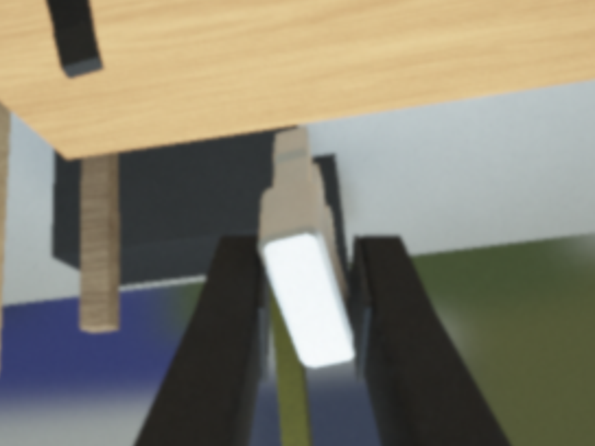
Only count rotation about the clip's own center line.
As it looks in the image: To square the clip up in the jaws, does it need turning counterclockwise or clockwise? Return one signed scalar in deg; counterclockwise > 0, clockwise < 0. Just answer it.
-16
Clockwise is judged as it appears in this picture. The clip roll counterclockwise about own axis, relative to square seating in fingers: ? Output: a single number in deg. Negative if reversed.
16
